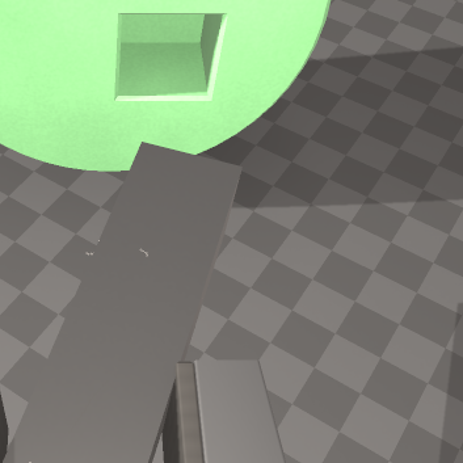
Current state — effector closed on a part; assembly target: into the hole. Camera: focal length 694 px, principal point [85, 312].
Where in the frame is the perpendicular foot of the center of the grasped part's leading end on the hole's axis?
[181, 192]
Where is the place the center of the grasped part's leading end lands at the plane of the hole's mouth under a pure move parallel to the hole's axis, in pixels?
[171, 56]
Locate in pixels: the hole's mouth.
[167, 59]
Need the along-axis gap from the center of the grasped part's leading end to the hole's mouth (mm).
35
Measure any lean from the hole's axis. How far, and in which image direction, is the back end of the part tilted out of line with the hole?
19.4° to the left
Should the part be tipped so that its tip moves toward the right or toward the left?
Its tip should move toward the left.
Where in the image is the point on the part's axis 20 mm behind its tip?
[151, 281]
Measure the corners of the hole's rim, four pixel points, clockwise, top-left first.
[122, 17], [223, 17], [208, 98], [118, 98]
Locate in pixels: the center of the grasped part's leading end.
[185, 189]
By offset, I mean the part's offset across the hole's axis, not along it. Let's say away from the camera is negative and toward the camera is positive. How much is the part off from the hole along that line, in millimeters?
+1 mm
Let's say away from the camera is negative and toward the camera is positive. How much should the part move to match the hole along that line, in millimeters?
-1 mm
